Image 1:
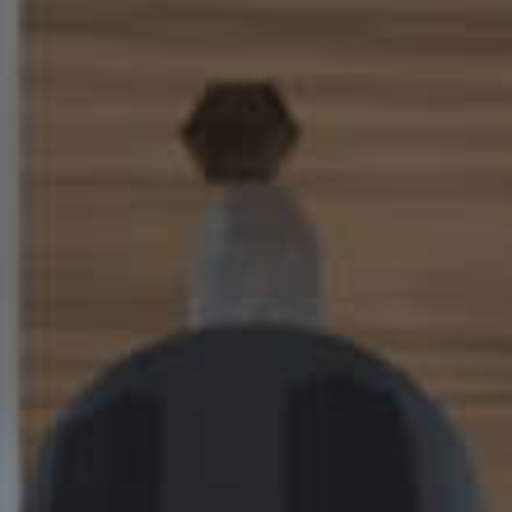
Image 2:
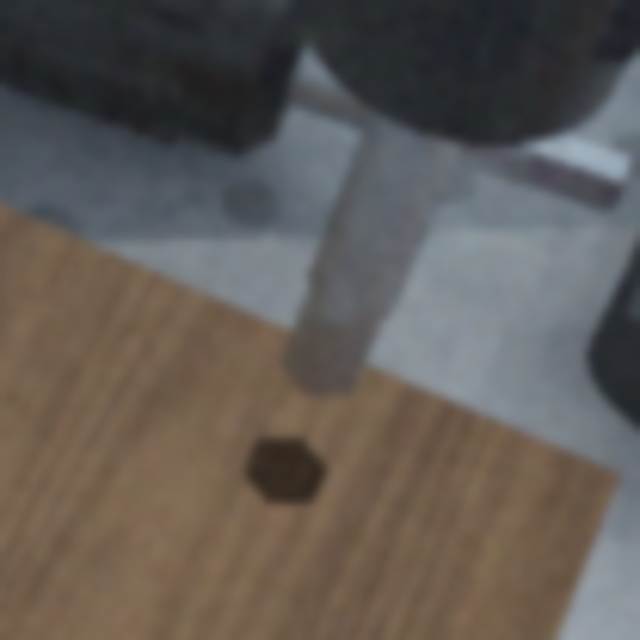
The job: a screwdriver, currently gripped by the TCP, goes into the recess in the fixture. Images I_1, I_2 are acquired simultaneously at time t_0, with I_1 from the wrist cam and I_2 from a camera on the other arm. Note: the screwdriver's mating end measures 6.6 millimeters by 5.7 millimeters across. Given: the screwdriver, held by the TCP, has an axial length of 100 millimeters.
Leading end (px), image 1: [257, 235]
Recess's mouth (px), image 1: [240, 133]
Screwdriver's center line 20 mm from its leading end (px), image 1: [255, 380]
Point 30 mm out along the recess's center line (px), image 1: [273, 341]
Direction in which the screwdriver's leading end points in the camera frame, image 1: [0.00, -0.29, 0.96]
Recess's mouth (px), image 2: [285, 470]
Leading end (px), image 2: [320, 368]
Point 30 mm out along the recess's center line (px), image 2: [357, 261]
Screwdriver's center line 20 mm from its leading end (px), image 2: [387, 202]
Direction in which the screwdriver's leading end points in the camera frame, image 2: [-0.12, 0.56, 0.82]
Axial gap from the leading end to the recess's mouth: 15.8 mm
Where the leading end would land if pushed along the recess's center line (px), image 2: [285, 470]
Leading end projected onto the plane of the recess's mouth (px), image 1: [241, 133]
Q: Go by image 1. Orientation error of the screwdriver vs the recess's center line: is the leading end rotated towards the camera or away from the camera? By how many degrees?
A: 2° away
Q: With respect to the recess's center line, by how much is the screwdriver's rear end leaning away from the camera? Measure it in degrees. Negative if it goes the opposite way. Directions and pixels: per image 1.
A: -2
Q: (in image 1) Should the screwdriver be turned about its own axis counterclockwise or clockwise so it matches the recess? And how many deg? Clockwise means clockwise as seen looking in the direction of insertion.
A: 0°
